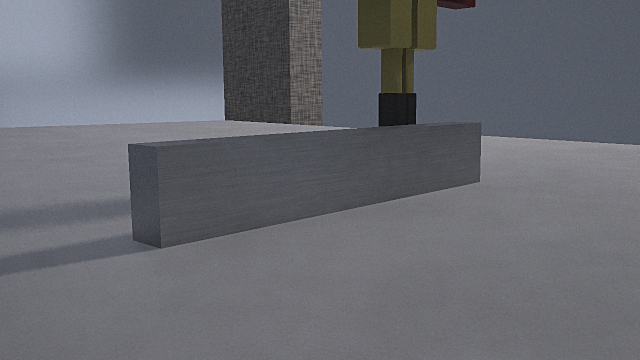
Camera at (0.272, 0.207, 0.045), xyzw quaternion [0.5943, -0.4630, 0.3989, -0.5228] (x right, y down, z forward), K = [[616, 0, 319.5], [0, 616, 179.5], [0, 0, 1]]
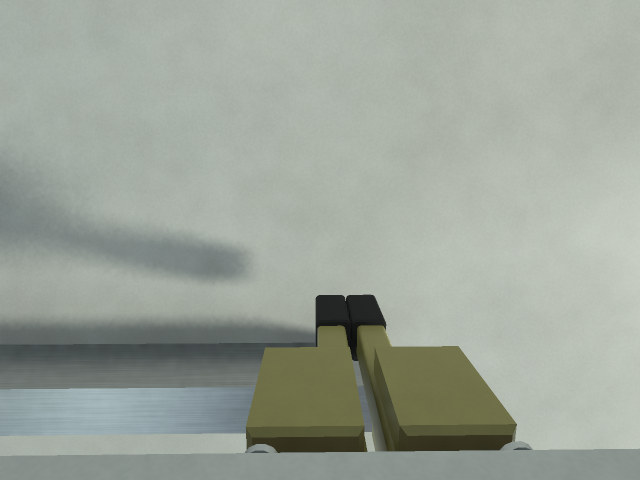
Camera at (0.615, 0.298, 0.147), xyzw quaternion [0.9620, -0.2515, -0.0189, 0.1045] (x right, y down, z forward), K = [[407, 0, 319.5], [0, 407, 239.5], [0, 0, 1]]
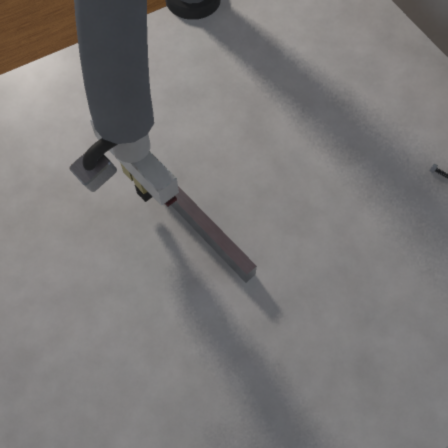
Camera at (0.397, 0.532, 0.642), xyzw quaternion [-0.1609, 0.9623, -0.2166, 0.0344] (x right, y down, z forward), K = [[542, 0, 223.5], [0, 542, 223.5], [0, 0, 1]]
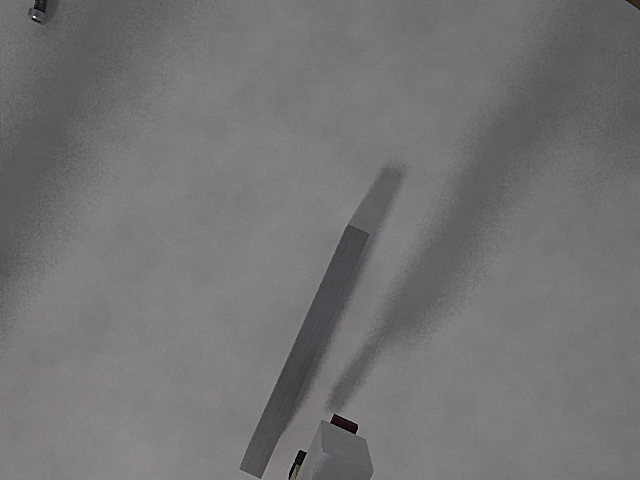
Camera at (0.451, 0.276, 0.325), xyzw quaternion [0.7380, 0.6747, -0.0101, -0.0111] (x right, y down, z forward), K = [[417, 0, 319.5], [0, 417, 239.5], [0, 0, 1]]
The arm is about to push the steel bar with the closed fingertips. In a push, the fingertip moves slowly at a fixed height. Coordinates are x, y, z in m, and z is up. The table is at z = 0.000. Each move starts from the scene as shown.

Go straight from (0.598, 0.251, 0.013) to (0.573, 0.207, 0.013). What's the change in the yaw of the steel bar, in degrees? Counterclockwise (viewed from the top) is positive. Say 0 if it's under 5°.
-17

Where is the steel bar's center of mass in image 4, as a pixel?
(305, 345)

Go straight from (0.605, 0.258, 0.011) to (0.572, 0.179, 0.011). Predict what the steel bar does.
It slides, and turns clockwise by about 25° (seen from above).
